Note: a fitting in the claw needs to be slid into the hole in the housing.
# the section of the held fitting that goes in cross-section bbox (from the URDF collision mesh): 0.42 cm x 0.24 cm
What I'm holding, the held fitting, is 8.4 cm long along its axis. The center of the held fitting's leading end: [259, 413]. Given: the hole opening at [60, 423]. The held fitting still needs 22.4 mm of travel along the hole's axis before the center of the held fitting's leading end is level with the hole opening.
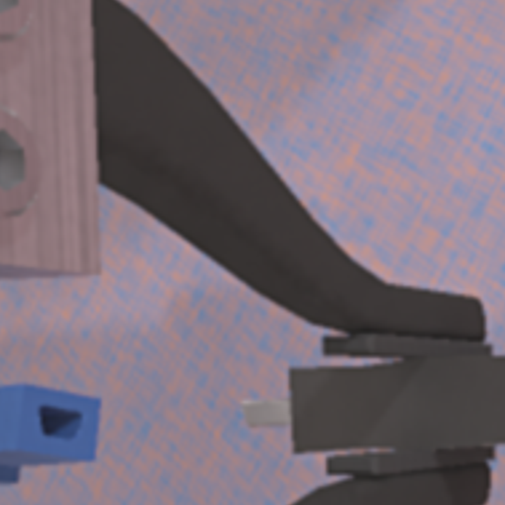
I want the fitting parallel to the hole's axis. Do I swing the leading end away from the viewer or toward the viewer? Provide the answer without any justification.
toward
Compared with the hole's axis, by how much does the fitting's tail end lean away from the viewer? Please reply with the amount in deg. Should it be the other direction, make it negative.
-3
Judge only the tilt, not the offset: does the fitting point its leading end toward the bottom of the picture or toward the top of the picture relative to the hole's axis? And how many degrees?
1° up
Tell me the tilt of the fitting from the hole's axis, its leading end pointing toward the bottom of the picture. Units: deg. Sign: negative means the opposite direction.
-1
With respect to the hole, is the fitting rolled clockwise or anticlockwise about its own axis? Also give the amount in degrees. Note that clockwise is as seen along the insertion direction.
11° anticlockwise
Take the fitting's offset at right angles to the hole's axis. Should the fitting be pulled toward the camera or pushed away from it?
pulled
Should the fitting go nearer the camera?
Yes
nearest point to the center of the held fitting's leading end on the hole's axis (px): [221, 408]
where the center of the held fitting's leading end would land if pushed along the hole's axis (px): [100, 427]
